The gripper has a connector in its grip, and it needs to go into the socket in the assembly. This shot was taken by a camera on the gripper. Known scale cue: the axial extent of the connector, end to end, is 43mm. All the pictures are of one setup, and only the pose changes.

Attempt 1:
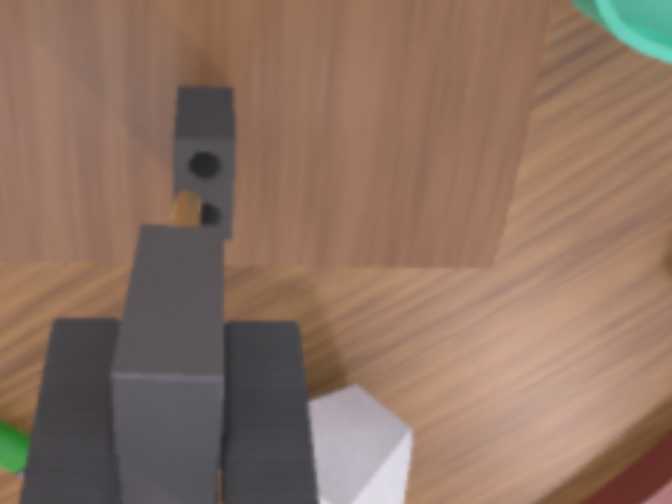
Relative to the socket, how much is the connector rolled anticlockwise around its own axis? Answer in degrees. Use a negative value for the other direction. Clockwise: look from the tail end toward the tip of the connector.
0
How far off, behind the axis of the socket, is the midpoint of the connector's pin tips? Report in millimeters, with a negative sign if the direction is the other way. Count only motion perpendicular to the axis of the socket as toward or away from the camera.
1.1
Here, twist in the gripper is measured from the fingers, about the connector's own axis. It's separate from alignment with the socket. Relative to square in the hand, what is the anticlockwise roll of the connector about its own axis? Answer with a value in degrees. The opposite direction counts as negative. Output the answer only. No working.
0
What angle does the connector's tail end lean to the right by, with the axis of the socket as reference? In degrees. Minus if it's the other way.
-1
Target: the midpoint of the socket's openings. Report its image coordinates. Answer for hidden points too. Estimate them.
(204, 192)
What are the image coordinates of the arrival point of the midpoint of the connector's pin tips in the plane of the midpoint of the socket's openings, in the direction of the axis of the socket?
(188, 198)
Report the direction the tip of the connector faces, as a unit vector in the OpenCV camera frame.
[0.03, -0.45, 0.89]
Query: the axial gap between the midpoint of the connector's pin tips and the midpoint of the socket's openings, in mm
7.5

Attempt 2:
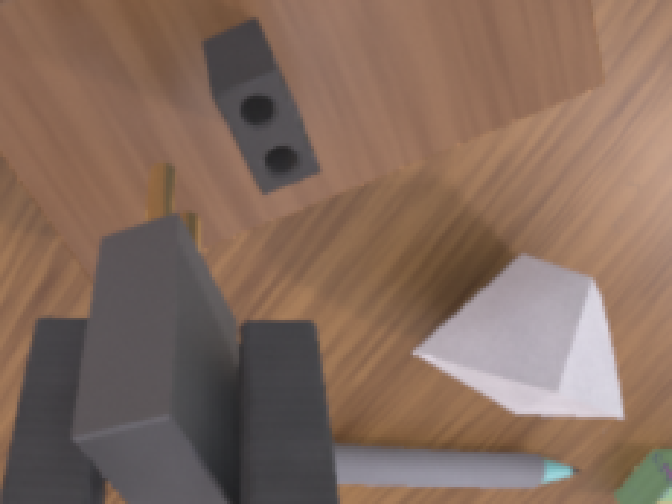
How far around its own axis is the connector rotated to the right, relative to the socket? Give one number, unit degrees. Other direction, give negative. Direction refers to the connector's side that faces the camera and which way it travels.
2
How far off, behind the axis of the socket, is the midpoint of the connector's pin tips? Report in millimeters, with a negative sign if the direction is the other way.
5.2
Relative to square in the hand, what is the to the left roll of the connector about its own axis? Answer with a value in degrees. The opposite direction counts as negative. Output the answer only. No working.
23
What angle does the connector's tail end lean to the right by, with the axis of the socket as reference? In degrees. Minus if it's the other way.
-5
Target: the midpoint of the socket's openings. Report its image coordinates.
(269, 137)
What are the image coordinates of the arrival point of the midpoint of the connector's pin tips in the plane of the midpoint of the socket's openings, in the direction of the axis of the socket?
(175, 190)
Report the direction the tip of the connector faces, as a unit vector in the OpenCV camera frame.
[0.01, -0.61, 0.79]
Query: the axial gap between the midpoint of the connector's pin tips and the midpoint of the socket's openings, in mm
1.6

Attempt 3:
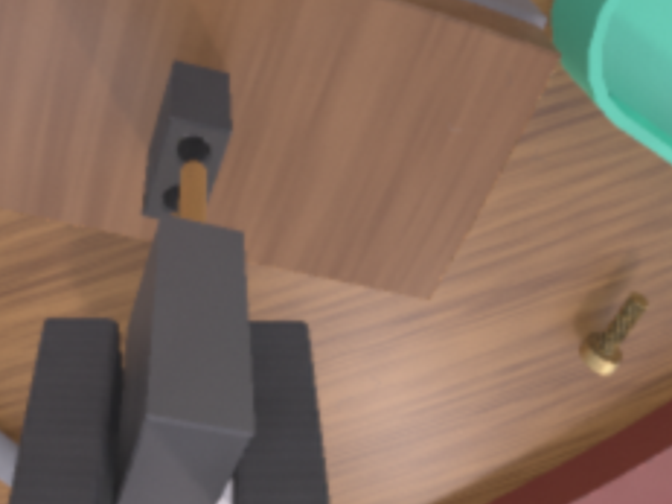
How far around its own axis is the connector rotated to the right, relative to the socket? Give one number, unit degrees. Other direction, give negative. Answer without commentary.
0
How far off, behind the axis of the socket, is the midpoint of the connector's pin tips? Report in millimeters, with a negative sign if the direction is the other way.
-0.5
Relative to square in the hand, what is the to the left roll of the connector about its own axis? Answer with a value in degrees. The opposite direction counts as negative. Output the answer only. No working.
-14
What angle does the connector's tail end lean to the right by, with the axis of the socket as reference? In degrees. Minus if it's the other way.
0
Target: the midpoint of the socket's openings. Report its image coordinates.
(185, 176)
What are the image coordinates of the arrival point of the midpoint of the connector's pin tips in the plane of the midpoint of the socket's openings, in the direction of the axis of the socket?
(186, 173)
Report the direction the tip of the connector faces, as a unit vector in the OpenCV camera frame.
[0.01, -0.61, 0.79]
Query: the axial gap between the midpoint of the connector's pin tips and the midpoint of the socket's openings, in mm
5.6

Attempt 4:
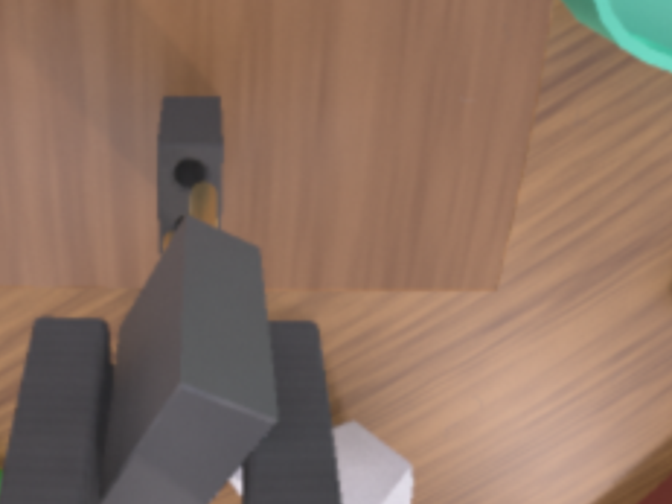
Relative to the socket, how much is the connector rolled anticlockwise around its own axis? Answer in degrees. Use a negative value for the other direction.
-27
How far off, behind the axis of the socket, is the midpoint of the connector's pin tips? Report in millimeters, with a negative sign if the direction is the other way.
1.6
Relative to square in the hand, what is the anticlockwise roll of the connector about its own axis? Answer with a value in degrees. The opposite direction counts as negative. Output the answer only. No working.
-27
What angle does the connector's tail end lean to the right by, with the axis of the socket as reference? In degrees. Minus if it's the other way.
0
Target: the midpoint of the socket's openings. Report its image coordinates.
(189, 203)
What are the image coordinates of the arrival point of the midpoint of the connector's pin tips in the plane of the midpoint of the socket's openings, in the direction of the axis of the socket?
(189, 214)
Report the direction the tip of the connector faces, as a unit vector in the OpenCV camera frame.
[0.01, -0.51, 0.86]
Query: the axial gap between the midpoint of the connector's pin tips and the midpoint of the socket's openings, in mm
0.8

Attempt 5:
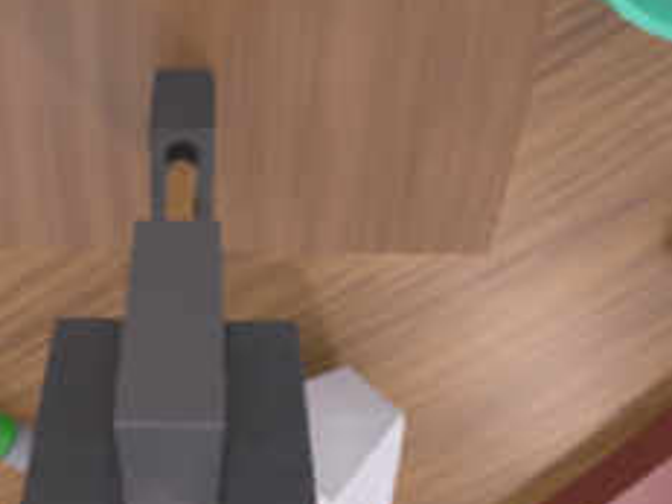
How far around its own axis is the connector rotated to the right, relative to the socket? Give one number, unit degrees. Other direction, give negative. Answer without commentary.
0
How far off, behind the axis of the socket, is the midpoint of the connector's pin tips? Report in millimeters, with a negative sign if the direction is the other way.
0.0
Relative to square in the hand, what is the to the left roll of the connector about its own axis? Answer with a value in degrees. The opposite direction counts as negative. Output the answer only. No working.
0
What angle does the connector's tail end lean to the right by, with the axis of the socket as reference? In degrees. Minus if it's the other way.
0
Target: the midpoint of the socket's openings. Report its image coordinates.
(182, 183)
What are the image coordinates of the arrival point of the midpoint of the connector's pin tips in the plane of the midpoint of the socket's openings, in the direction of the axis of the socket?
(182, 183)
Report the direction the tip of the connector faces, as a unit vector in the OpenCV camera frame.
[0.01, -0.61, 0.79]
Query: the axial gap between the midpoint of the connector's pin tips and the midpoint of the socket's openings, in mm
3.0

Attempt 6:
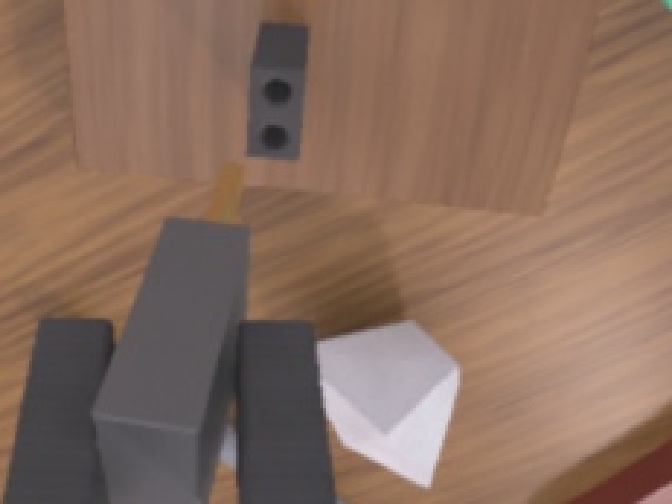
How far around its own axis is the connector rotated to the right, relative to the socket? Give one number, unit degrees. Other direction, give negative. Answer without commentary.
-1
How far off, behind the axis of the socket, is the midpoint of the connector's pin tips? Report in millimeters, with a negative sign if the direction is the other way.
-2.2
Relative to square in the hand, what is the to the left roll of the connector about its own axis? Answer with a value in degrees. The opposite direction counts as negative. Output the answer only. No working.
1
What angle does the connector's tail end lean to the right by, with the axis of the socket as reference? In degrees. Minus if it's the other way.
-3
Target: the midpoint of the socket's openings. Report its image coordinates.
(275, 116)
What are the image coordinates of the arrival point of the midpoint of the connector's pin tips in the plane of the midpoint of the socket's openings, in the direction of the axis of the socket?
(253, 99)
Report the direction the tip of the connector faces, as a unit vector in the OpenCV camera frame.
[0.20, -0.61, 0.77]
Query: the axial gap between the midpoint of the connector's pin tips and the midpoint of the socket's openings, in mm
25.7
